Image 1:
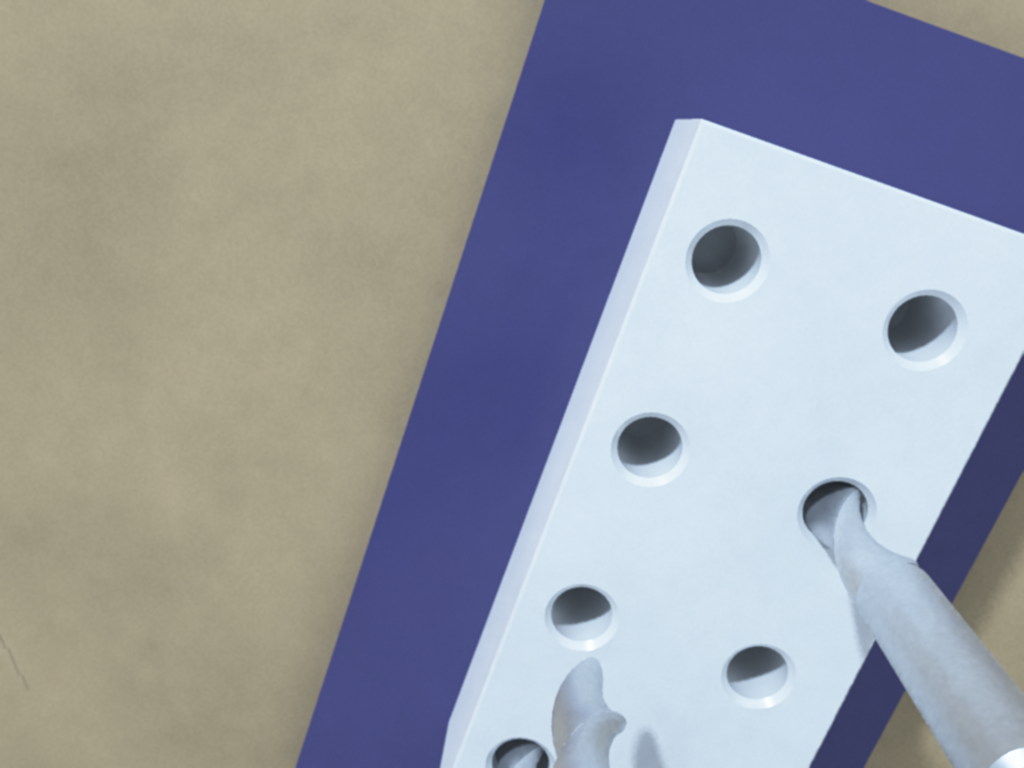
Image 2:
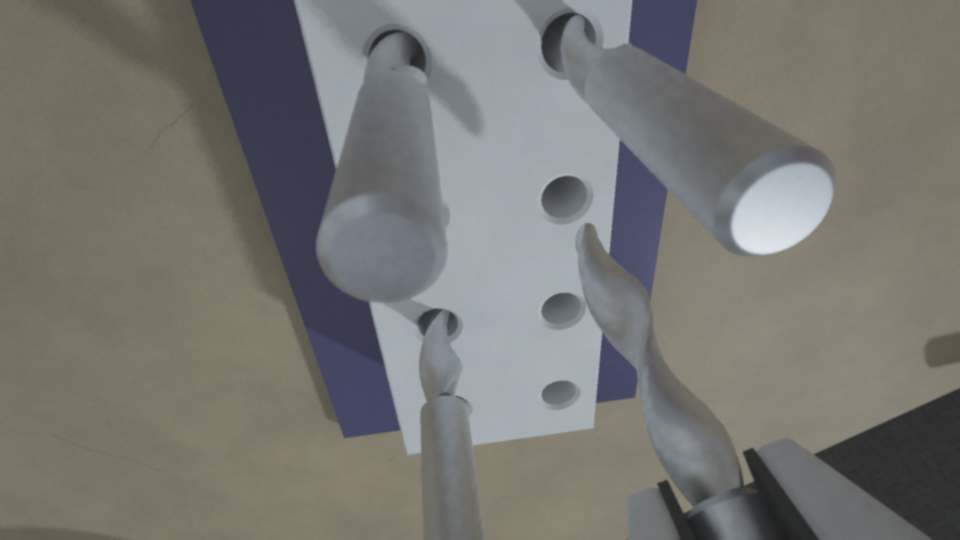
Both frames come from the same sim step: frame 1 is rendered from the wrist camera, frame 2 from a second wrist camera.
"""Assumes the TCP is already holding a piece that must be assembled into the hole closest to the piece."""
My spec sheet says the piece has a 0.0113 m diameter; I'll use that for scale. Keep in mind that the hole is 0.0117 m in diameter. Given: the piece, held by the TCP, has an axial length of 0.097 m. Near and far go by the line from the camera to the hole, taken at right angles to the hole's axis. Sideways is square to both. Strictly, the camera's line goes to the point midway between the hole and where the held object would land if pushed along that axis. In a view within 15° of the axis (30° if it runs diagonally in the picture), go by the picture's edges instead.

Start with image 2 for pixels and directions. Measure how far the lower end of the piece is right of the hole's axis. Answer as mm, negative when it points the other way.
0
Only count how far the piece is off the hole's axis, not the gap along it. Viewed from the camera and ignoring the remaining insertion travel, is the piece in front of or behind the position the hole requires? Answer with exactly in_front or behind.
in_front
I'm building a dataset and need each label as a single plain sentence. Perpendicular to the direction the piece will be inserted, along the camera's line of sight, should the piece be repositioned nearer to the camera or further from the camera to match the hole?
It should be repositioned further from the camera.
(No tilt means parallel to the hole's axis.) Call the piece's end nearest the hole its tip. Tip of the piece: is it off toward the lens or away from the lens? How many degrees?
Toward the lens, 16°
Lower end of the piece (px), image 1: (587, 689)
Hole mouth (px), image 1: (581, 617)
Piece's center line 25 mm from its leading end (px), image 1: (589, 747)
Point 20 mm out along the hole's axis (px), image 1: (584, 679)
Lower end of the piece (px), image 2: (586, 240)
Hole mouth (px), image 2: (565, 199)
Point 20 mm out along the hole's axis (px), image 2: (588, 241)
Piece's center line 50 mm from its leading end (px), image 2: (708, 476)
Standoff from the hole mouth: 21 mm
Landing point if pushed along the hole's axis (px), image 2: (561, 196)
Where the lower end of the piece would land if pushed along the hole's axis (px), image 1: (584, 623)
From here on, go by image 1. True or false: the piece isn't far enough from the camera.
False
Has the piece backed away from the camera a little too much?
Yes
